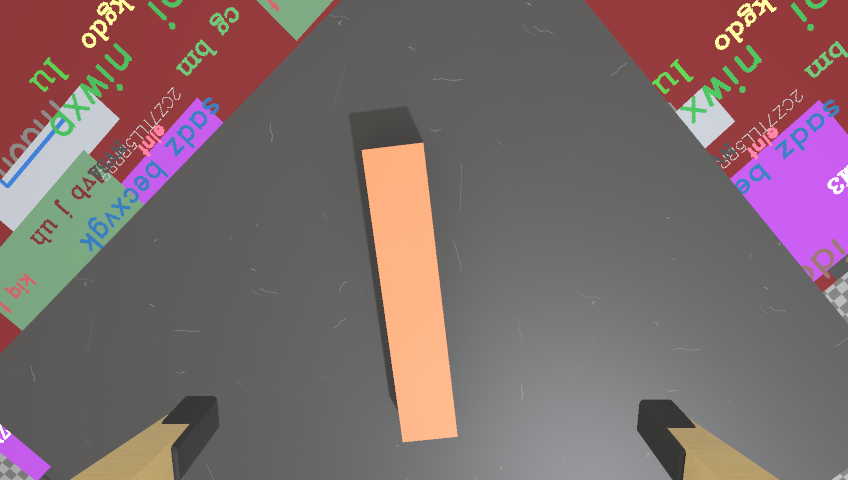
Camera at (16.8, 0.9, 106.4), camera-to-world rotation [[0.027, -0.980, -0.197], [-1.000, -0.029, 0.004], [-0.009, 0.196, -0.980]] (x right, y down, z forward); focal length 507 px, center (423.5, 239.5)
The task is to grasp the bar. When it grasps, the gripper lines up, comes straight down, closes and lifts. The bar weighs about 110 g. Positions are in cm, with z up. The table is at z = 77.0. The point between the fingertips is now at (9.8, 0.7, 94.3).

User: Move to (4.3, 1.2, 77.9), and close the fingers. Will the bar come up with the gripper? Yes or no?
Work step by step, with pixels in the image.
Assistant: Open fingertips: (326, 350) and (509, 351)
Their height above the table: 0.9 cm
Way in: clear.
The fingers overlap it by 1.2 cm from their tips.
Width at the pads: 3.3 cm
Once gripped, the pads press on it about 5° from head-on.
Weight: about 110 g
Center of mass: (412, 295), 3.5 cm horizontally from the middle of where it's gripped
The pads can hold that.
Answer: Yes
